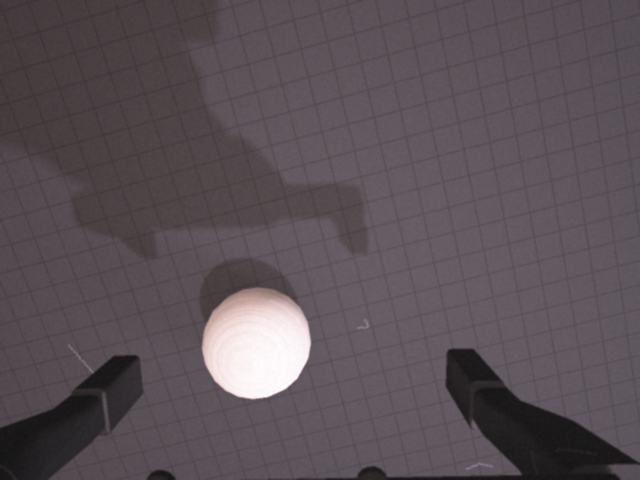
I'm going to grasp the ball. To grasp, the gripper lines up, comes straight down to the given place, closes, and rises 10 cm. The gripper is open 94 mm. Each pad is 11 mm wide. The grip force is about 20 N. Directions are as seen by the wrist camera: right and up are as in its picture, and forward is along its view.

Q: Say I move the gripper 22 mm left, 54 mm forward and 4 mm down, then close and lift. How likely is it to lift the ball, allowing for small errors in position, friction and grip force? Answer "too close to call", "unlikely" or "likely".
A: likely

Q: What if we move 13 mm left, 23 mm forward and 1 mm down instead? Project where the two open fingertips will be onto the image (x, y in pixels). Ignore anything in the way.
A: (136, 354) and (390, 349)

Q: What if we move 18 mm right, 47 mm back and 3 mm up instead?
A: (118, 451) and (637, 442)
